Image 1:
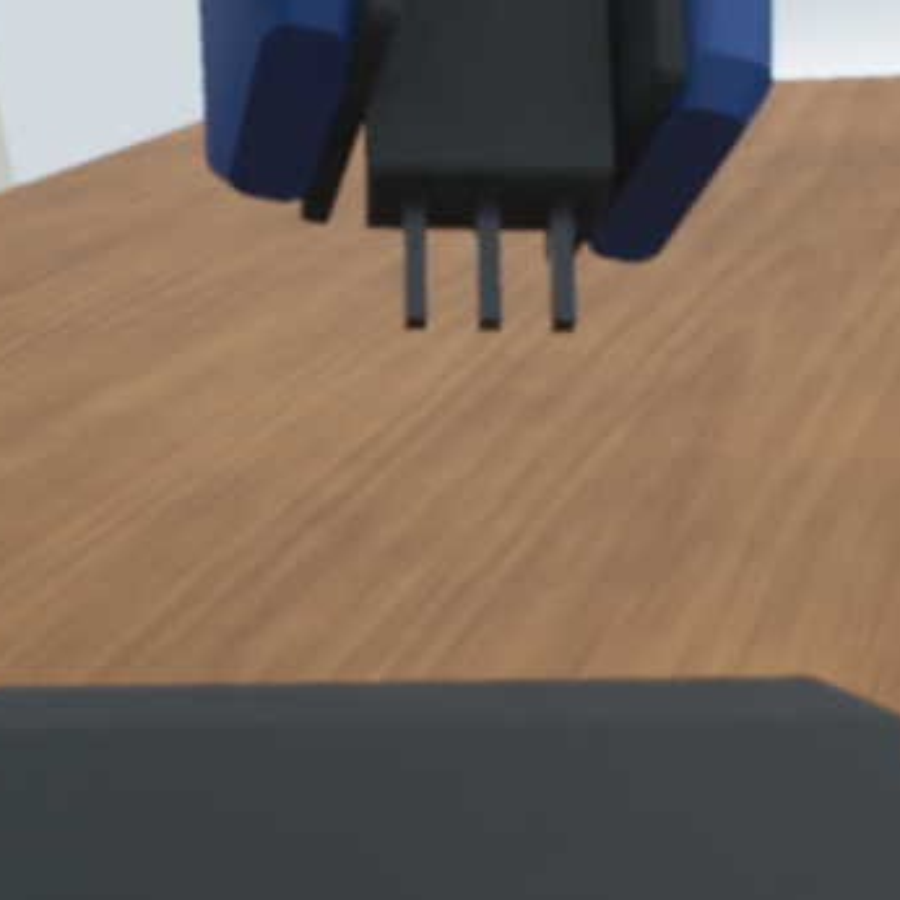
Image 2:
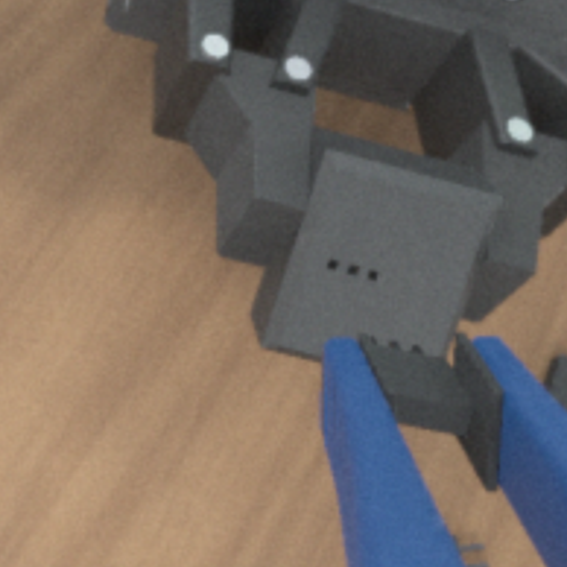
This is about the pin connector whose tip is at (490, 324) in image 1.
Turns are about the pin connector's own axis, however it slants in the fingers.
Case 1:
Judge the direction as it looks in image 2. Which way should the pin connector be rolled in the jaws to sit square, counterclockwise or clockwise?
Counterclockwise
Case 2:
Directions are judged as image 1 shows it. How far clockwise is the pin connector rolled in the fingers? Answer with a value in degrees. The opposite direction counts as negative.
-13
